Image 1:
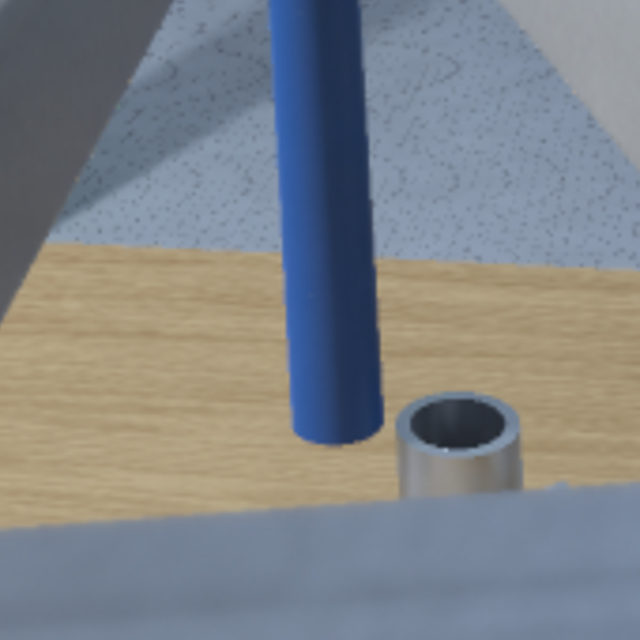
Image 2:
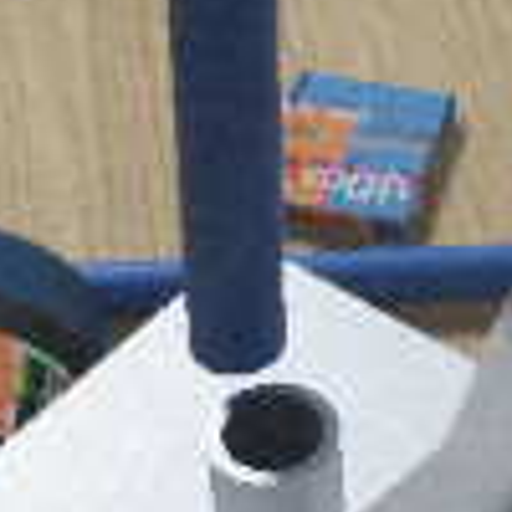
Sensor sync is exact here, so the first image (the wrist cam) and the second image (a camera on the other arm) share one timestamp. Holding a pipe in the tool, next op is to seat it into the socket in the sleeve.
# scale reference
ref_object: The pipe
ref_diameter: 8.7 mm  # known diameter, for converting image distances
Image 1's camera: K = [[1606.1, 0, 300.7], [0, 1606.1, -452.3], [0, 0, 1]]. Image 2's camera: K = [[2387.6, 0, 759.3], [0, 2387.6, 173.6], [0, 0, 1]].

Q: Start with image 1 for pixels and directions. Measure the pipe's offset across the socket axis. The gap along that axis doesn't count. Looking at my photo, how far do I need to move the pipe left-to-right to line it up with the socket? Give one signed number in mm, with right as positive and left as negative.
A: +11 mm

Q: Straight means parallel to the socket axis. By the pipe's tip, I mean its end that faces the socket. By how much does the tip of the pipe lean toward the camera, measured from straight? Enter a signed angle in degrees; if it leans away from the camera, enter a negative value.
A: 2°

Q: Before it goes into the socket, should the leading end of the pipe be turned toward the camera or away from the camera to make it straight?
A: away

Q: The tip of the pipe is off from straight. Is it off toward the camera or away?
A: toward
